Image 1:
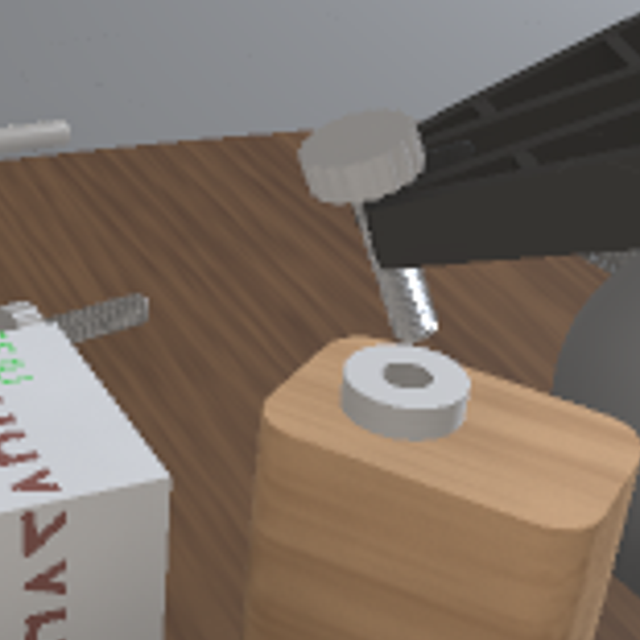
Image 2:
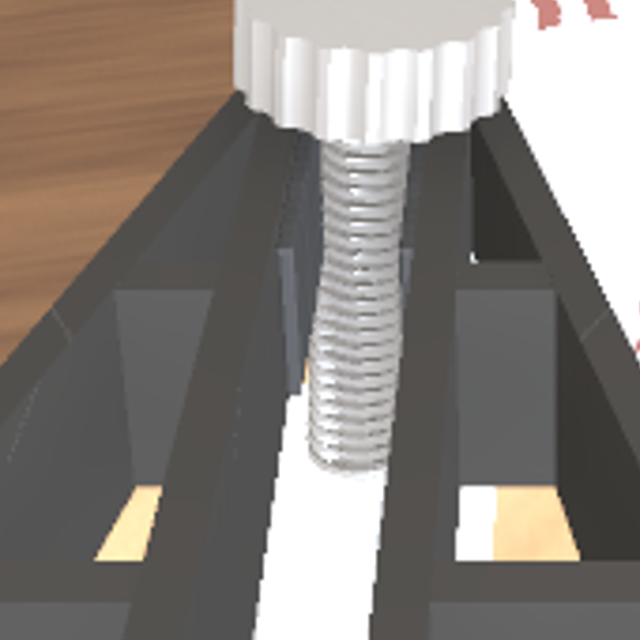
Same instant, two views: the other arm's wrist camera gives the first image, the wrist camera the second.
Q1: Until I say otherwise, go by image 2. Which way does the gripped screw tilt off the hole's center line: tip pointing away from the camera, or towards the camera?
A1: towards

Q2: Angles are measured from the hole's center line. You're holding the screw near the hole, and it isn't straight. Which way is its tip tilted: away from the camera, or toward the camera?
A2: toward
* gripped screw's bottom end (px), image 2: (358, 448)
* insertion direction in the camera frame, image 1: [-0.09, 0.78, 0.62]
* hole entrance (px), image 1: (407, 375)
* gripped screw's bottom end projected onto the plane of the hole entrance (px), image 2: (360, 507)
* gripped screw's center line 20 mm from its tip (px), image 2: (367, 214)
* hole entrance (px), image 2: (352, 498)
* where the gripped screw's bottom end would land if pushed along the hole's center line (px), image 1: (410, 373)
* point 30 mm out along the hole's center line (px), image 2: (345, 273)

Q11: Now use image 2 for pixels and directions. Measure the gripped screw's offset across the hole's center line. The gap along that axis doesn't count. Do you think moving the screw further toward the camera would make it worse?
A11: Yes

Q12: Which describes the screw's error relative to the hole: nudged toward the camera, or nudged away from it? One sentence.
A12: It's nudged toward the camera.

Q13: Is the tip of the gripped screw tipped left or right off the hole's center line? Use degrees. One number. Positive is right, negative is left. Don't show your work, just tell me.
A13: -3

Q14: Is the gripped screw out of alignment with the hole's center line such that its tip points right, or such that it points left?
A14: left
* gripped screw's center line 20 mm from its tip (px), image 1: (385, 231)
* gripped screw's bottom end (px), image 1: (416, 329)
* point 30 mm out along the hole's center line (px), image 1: (430, 218)
